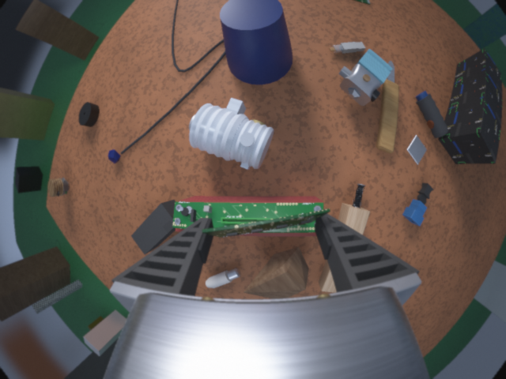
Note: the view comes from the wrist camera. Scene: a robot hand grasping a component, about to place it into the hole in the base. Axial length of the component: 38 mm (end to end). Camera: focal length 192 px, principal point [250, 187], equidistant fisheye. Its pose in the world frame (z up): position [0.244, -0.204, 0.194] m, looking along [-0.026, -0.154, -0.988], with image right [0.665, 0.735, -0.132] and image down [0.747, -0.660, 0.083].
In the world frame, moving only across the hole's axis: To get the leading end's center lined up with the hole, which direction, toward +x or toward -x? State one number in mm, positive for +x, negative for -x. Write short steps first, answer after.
Move to the right ≈ -2.5 mm, along [0.64, 0.77, -0.01]
Move toward the bottom of the picture ≈ -6.9 mm, along [0.73, -0.59, 0.35]
x: -2.5 × 0.64 + -6.9 × 0.73 = -6.6 mm
Answer: -6.6
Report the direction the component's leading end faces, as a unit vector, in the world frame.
[0.25, -0.30, -0.92]
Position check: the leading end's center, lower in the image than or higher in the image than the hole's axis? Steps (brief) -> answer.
Leading end at [266, 229], hole at [263, 221]
Gap along the axis ≈ 13.4 mm
Pushed straight in, it lands at [267, 230]
Its miss has a component of 9.6 px toward the bottom of the picture
Scale that way ≈ 1.38 px/mm
Offset = 9.6 / 1.38 = 7.0 mm
Answer: lower
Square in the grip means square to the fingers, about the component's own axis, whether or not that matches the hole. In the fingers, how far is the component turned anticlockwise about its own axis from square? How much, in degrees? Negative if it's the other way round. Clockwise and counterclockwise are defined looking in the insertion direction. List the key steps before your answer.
Across its leading end, its midline runs from [221, 236] to [310, 221]
Square in the fingers, that would run from [221, 230] to [311, 227]
So it's rolled about 7° anticlockwise
Answer: 7
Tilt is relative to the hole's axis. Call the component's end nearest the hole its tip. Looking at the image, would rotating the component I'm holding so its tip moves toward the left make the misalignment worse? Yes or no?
Yes
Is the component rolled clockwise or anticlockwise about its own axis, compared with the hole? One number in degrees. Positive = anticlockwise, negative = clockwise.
10
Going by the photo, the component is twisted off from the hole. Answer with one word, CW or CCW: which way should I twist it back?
CW
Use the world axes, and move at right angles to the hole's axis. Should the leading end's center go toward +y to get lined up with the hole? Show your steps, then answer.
Move to the right ≈ -2.5 mm, along [0.64, 0.77, -0.01]
Move toward the bottom of the picture ≈ -6.9 mm, along [0.73, -0.59, 0.35]
y: -2.5 × 0.77 + -6.9 × -0.59 = 2.1 mm
Answer: yes
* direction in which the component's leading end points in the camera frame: [0.07, 0.31, 0.95]
